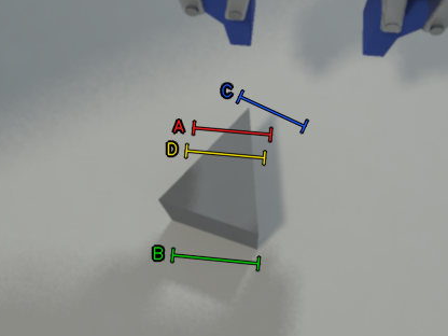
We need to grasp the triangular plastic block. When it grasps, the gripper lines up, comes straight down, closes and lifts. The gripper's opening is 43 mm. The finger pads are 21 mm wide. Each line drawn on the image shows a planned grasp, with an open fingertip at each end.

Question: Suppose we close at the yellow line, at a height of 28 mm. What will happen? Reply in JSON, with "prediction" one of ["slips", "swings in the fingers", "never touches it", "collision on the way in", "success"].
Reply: {"prediction": "success"}
